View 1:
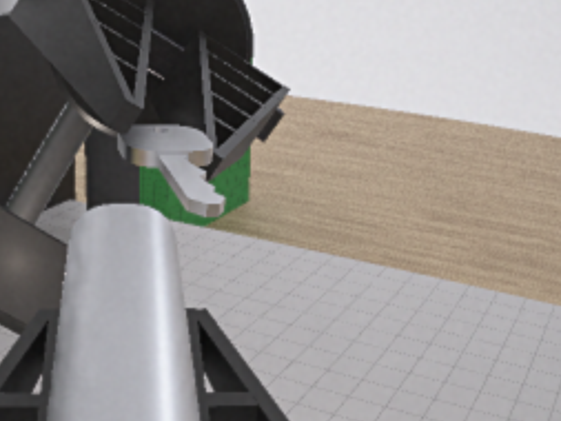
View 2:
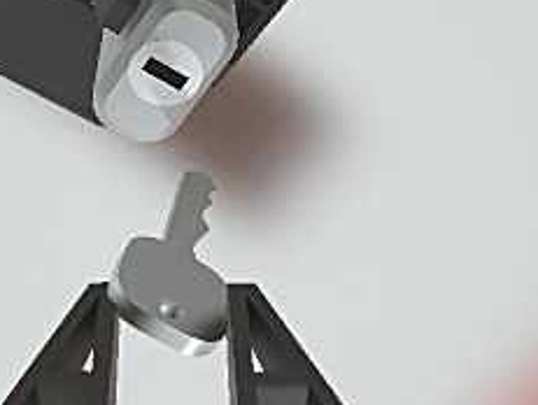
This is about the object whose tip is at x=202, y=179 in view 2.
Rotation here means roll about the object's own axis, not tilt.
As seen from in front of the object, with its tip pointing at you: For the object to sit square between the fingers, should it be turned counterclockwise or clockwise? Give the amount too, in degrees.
Clockwise, 29 degrees

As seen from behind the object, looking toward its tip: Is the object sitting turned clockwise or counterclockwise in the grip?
Clockwise

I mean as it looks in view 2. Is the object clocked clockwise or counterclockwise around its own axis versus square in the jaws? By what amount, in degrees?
Clockwise, 29 degrees

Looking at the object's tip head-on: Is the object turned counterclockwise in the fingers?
Yes
